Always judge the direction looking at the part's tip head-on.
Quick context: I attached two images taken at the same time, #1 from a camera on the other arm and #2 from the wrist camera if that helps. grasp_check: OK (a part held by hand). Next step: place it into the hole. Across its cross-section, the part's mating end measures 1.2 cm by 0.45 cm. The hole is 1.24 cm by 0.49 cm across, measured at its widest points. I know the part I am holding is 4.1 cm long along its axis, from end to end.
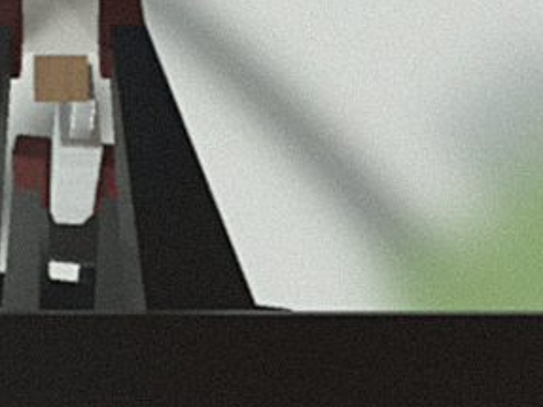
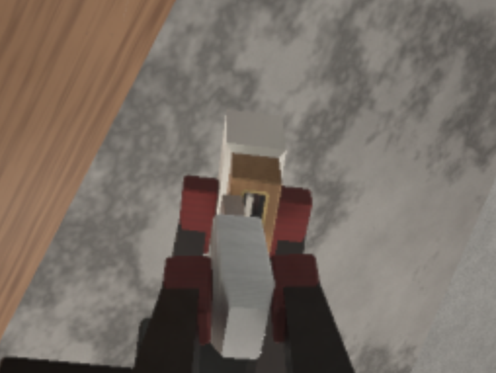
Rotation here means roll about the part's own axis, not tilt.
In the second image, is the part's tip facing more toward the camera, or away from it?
Away

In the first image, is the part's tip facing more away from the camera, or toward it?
Toward

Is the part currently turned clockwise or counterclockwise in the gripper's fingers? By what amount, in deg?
Counterclockwise, 9°
